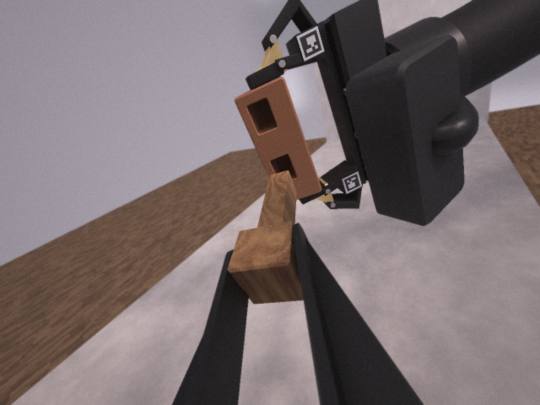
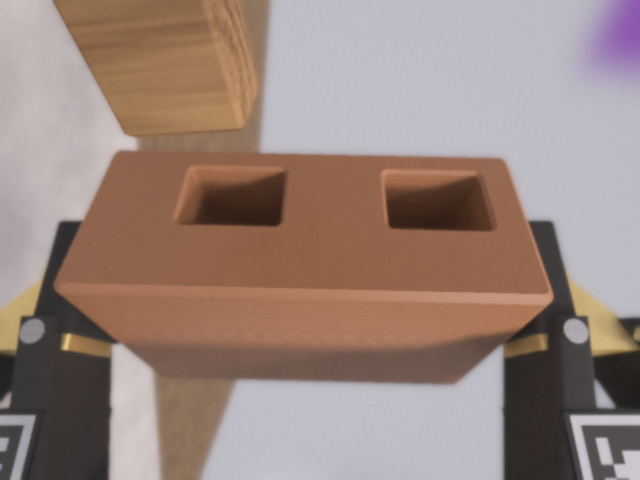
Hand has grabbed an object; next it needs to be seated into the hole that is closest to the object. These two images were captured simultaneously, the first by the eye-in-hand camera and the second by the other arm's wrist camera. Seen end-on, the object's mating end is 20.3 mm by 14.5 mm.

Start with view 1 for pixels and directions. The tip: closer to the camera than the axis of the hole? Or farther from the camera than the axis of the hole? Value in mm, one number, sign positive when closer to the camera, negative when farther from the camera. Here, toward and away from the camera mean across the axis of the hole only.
-3.6
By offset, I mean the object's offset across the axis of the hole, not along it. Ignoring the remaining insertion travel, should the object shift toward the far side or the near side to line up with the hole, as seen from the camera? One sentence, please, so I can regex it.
It should shift toward the near side.
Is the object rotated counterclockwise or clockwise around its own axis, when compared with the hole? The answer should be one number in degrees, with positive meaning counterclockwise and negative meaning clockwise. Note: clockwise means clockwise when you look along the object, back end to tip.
-2
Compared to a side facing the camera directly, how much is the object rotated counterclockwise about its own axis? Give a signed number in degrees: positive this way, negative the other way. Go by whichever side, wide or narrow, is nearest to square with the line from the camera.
25
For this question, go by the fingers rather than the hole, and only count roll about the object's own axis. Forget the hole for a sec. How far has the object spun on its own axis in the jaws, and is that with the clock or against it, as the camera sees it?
5 degrees with the clock
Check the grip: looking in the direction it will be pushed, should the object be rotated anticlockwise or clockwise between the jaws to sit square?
It should be rotated anticlockwise between the jaws.
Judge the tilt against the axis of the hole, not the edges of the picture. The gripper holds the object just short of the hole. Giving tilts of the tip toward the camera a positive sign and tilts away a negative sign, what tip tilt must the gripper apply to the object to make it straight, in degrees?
-9°
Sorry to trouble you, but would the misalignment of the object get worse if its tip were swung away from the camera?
No
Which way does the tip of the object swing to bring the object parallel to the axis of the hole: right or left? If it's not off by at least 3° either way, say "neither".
Left
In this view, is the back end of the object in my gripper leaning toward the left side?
Yes
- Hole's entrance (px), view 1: (283, 169)
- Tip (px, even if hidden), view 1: (283, 183)
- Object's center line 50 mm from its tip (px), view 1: (276, 233)
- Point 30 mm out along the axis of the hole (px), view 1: (284, 185)
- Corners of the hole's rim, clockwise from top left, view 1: (269, 161), (288, 154), (297, 177), (279, 184)
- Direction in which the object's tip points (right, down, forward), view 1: [0.12, -0.62, 0.77]
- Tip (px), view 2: (197, 115)
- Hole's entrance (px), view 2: (233, 194)
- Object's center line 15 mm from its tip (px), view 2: (161, 20)
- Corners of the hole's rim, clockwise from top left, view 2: (191, 167), (285, 169), (280, 224), (175, 221)
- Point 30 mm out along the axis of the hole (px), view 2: (196, 57)
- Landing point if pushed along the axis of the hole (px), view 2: (219, 187)
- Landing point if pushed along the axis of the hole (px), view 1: (283, 174)
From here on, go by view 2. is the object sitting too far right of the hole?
no
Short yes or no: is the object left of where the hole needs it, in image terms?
Yes
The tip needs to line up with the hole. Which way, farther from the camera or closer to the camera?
Closer
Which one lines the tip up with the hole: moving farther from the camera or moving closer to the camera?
Closer
